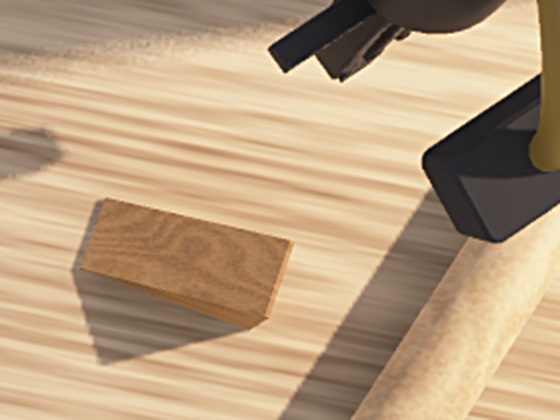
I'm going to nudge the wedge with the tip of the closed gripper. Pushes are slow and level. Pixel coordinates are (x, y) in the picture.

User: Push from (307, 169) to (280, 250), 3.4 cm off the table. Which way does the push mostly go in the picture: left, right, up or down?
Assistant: down

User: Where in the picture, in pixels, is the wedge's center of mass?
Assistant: (206, 267)

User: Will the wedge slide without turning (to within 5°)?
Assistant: No
